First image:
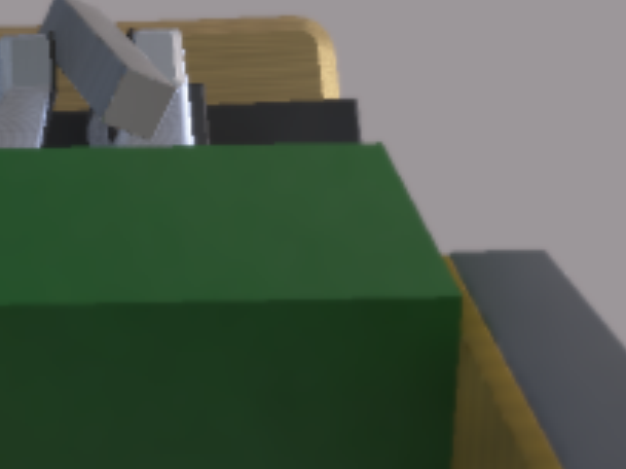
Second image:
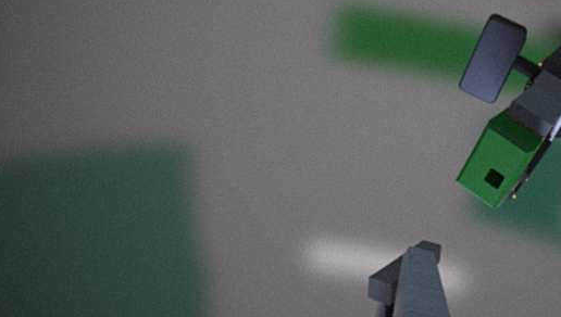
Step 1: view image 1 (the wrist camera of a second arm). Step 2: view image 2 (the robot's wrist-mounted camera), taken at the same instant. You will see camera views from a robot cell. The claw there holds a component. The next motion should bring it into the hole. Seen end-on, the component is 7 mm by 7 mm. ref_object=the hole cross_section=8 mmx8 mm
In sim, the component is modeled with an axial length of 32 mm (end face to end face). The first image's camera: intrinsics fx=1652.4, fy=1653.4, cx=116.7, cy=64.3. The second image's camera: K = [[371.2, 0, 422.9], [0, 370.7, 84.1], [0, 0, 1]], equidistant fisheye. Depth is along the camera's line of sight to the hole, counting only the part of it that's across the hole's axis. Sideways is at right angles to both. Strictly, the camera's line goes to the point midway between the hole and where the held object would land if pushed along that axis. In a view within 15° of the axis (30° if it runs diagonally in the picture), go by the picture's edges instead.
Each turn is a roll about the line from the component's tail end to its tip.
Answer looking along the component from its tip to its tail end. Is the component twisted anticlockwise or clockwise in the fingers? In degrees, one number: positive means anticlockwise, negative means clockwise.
-27.0
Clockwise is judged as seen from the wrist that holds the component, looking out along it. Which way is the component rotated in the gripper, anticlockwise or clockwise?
anticlockwise
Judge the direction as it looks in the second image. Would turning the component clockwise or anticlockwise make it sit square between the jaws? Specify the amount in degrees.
clockwise, 27.0°
